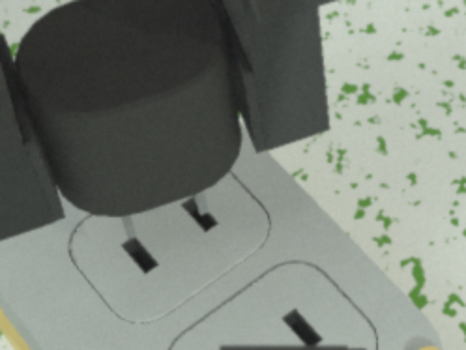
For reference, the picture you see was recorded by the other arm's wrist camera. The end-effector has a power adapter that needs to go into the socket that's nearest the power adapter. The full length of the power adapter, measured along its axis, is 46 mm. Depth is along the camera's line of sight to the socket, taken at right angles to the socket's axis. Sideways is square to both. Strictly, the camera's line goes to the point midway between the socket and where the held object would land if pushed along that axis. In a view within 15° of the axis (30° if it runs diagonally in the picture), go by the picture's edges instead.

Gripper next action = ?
Turn the power adapter 18° anticlockwise, as seen from its tail end. Then slide it straight in.
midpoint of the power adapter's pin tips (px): (163, 212)
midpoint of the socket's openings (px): (170, 234)
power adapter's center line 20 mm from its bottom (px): (146, 145)
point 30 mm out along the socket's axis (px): (142, 137)
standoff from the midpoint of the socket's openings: 7.5 mm
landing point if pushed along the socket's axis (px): (170, 234)
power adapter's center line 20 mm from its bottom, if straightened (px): (145, 146)
